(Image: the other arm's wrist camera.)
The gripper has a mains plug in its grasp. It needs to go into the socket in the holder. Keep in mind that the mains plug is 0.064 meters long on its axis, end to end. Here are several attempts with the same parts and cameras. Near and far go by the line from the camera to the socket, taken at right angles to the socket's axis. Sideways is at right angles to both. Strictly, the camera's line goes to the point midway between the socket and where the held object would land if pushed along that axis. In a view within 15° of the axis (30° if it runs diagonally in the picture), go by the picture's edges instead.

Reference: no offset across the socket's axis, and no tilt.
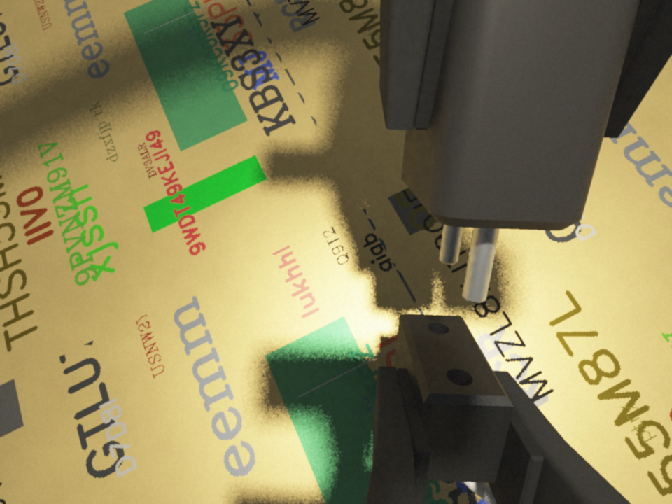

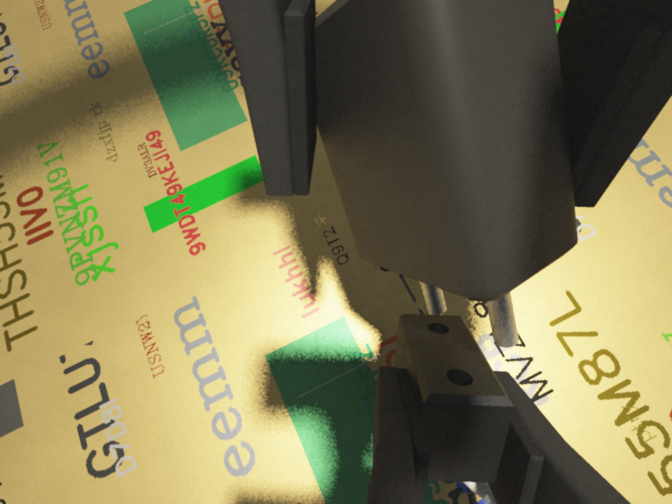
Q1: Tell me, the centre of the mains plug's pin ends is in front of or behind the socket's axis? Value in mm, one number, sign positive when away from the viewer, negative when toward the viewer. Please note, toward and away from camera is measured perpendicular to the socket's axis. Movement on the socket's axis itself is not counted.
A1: -3.7
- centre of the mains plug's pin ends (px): (468, 325)
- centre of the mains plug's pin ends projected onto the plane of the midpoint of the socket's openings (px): (461, 363)
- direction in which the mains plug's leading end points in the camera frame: [0.30, 0.89, 0.33]
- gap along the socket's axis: 9.6 mm

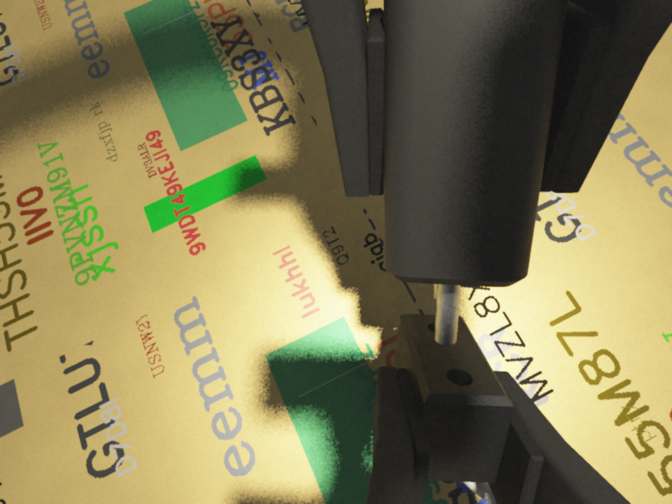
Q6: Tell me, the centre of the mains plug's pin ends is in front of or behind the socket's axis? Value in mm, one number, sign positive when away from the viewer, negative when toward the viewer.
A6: +0.8
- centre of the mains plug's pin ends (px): (443, 317)
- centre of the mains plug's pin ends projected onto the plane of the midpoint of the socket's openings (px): (439, 346)
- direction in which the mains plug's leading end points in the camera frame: [0.04, 0.94, 0.35]
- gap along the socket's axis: 7.7 mm

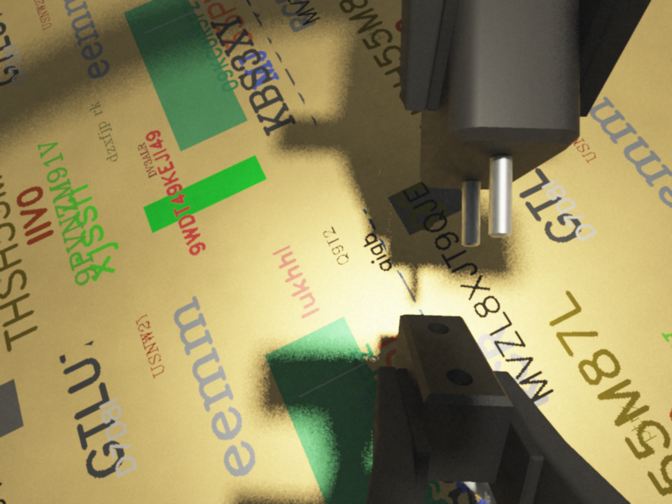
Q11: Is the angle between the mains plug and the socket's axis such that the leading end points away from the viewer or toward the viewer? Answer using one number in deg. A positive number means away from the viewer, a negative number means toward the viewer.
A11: -24
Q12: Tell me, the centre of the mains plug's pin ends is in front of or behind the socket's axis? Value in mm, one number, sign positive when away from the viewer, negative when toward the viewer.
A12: +8.8
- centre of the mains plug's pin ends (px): (483, 241)
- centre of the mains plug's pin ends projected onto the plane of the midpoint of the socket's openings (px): (466, 334)
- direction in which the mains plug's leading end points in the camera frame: [-0.04, 1.00, -0.08]
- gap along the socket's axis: 24.5 mm

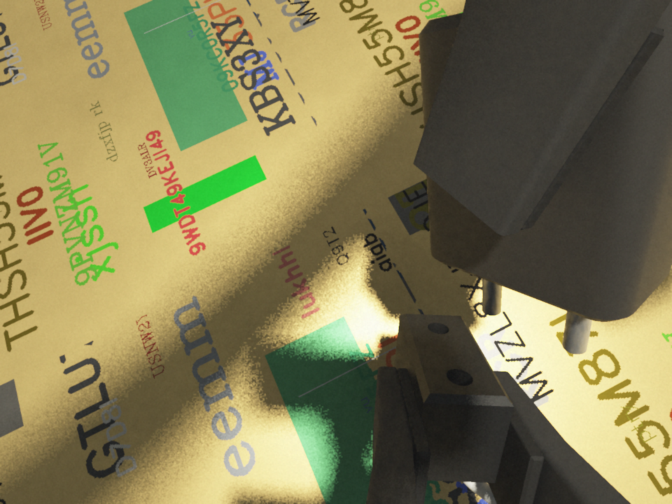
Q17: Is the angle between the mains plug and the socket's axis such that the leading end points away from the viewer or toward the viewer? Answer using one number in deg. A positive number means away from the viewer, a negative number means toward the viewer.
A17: +11
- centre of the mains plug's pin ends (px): (529, 328)
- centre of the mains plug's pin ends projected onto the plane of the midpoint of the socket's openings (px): (523, 353)
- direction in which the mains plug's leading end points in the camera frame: [0.16, 0.87, 0.46]
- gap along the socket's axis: 6.7 mm

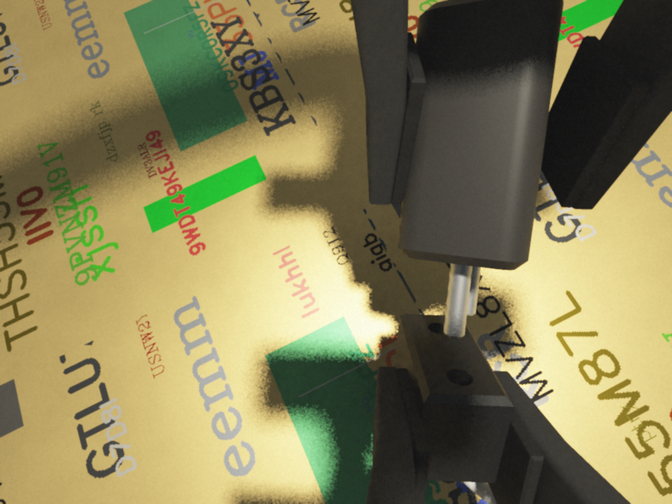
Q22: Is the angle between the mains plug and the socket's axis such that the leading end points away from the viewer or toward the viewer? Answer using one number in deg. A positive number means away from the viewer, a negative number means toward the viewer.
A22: -12
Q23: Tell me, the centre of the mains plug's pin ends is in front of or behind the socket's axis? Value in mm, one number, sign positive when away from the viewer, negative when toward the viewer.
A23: +4.6
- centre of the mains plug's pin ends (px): (460, 323)
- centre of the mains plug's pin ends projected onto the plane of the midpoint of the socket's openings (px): (457, 341)
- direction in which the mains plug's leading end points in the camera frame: [-0.06, 0.99, 0.14]
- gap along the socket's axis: 5.0 mm

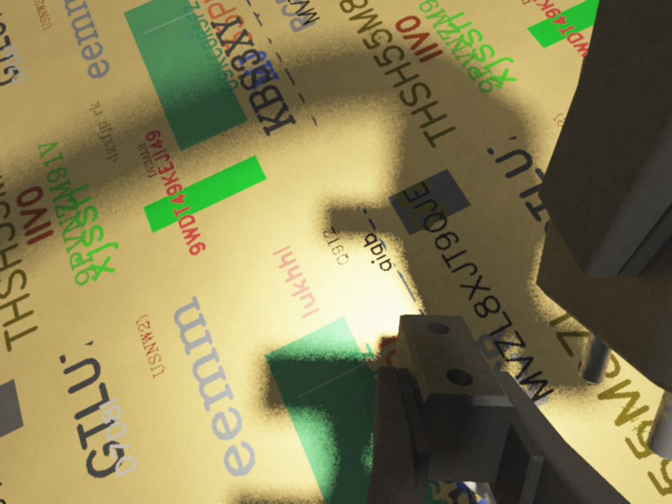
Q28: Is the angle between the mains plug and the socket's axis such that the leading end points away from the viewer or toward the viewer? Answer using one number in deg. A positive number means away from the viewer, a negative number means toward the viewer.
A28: -2
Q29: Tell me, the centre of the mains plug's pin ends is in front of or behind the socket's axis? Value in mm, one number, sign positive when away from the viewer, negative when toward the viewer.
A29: -1.2
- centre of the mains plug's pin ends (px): (621, 410)
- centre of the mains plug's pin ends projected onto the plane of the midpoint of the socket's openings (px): (620, 413)
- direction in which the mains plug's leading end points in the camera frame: [-0.04, 0.95, 0.31]
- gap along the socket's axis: 0.7 mm

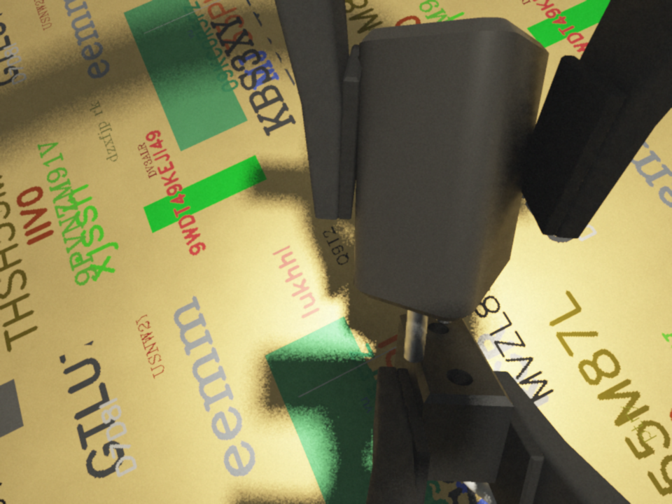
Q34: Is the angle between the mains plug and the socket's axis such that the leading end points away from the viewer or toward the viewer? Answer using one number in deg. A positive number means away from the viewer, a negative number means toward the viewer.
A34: +2
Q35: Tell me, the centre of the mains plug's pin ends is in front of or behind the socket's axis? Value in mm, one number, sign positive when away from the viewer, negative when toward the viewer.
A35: +2.8
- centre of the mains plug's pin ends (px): (429, 337)
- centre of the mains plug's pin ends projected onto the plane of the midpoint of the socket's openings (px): (429, 339)
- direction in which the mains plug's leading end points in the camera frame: [0.00, 0.93, 0.37]
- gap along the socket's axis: 0.6 mm
